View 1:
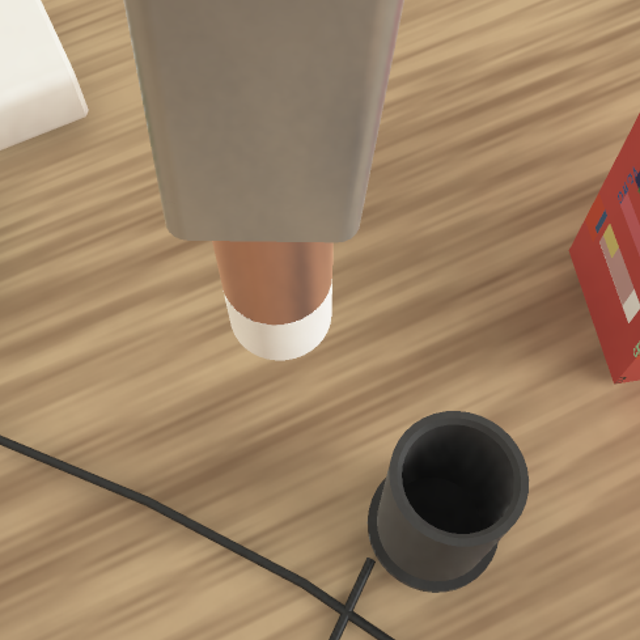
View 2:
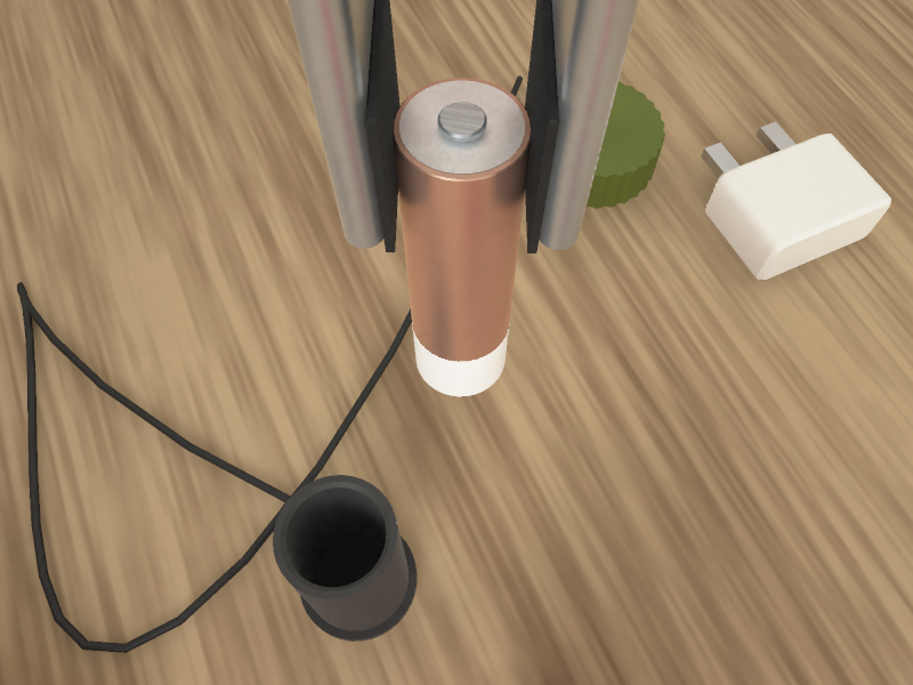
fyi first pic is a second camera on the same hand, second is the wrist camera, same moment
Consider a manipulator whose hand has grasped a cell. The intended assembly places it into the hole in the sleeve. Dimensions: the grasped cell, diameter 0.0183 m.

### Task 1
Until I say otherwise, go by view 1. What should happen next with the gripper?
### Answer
Shift the cell 36 mm right and 19 mm toward the camera. Then push it straight in.
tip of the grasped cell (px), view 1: (280,314)
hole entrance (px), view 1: (458,476)
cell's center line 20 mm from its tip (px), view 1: (275,261)
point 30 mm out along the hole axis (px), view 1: (486,425)
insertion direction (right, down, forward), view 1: [0.05, 0.42, 0.90]
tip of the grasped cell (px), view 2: (460,356)
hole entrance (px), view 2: (335,534)
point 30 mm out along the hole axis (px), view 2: (310,488)
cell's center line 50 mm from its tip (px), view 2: (461,199)
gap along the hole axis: 17 mm
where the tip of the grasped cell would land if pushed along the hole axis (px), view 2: (460,392)
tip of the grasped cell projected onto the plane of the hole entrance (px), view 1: (284,351)
